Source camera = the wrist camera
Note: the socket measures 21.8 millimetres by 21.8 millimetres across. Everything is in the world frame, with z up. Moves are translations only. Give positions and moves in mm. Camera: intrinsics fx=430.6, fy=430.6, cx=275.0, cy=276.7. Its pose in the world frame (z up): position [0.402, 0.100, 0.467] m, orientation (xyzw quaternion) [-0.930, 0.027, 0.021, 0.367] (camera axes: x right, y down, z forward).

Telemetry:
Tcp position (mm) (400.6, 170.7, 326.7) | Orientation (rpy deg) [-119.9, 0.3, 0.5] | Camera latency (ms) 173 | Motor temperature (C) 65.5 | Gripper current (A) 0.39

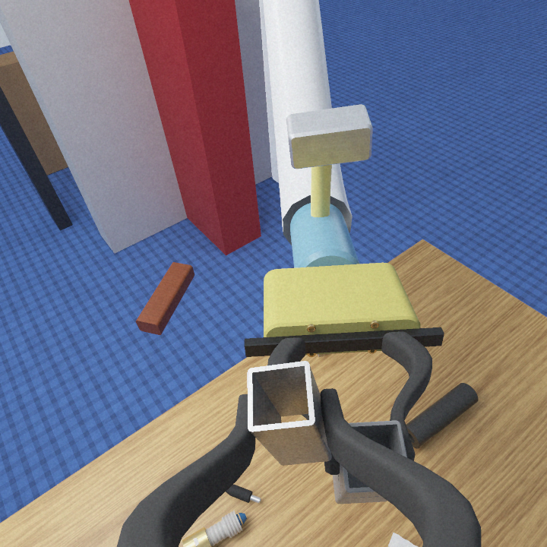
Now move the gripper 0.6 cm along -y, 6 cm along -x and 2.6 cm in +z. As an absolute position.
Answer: (340.6, 164.7, 352.7)
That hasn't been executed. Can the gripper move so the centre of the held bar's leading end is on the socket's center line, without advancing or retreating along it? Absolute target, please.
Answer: (427.0, 162.9, 325.0)
